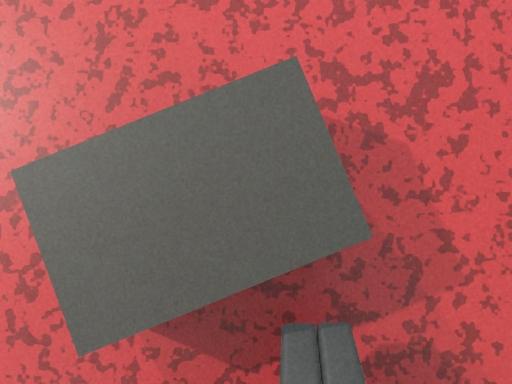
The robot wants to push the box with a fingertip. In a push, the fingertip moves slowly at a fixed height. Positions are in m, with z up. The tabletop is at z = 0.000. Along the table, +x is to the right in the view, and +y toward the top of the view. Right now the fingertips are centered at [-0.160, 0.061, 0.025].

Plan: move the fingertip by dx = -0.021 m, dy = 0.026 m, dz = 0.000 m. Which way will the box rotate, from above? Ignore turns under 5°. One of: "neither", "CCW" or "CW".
neither

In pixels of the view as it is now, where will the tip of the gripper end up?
[222, 239]

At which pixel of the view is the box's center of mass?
[201, 208]

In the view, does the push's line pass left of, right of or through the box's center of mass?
Through it
